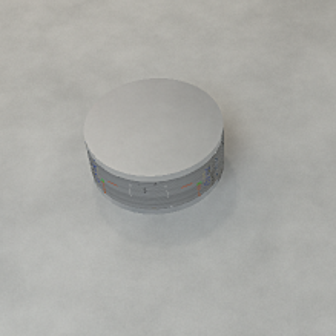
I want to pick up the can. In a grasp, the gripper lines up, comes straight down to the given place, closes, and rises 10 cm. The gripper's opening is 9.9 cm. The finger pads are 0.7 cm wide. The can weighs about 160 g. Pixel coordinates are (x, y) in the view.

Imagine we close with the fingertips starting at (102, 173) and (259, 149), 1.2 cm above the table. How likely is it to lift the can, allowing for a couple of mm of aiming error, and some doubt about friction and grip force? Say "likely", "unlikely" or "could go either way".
unlikely
